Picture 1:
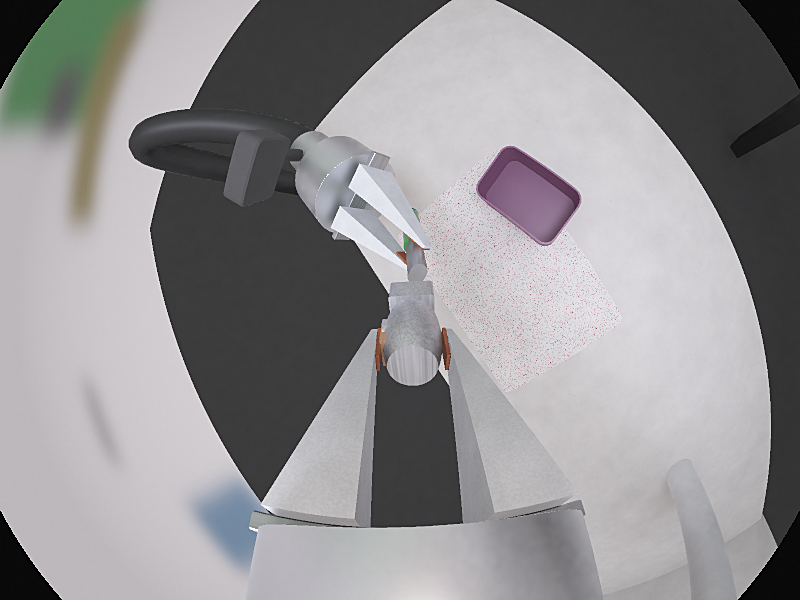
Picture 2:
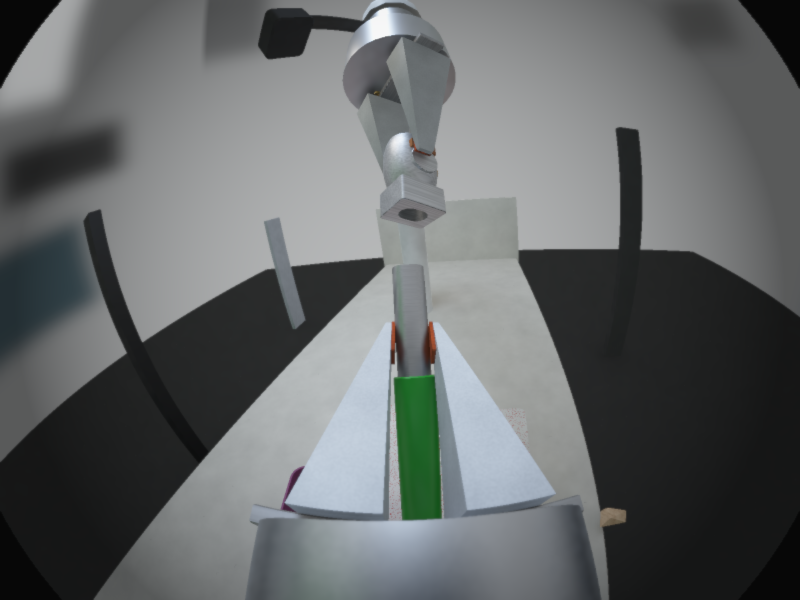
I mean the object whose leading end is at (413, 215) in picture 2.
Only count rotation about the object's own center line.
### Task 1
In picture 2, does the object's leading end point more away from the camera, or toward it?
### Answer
toward

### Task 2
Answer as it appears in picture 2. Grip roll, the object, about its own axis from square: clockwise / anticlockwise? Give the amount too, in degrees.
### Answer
4° clockwise
